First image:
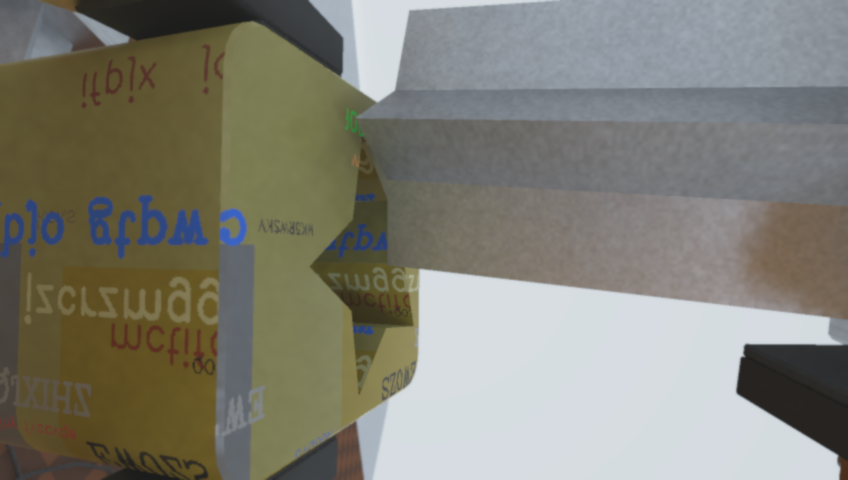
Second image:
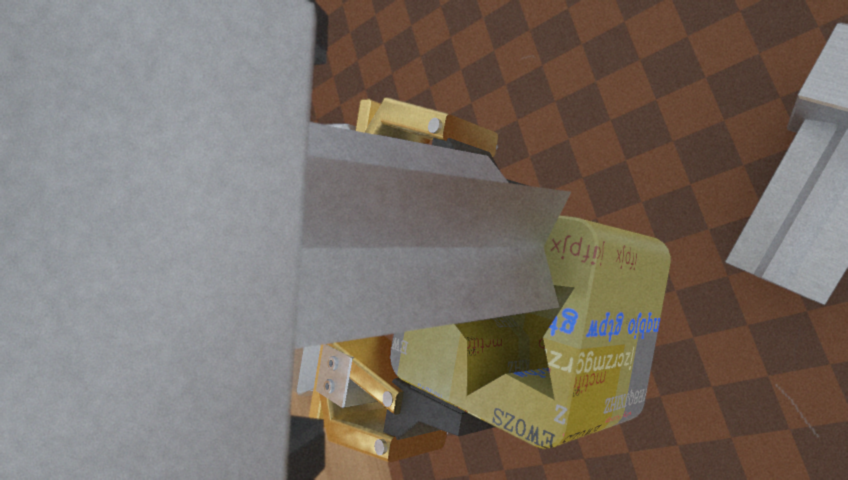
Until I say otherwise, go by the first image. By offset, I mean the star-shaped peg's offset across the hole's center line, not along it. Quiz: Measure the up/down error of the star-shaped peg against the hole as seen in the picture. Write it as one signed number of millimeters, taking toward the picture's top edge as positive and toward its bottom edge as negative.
+20.5 mm
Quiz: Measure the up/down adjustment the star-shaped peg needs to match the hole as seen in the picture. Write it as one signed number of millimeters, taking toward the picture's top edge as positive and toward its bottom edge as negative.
-20.5 mm
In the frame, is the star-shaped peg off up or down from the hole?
up
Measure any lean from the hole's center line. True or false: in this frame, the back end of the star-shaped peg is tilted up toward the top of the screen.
False
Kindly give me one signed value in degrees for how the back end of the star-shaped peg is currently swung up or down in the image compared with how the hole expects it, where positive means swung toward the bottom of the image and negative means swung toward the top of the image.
+5.2°
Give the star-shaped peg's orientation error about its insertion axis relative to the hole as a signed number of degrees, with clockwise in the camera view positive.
-1.7°
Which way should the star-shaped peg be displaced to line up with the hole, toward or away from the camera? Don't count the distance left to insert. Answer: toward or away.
toward
